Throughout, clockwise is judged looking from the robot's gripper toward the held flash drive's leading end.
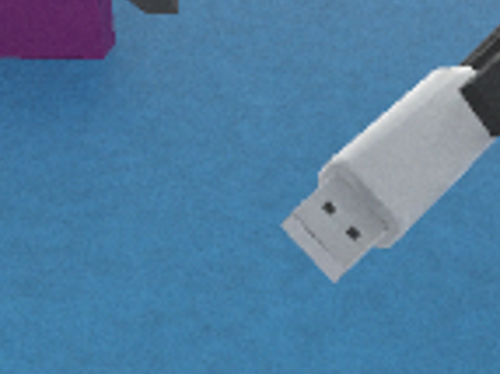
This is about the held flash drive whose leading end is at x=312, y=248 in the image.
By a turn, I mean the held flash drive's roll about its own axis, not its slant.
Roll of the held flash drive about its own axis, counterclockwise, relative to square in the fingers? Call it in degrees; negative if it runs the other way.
-12
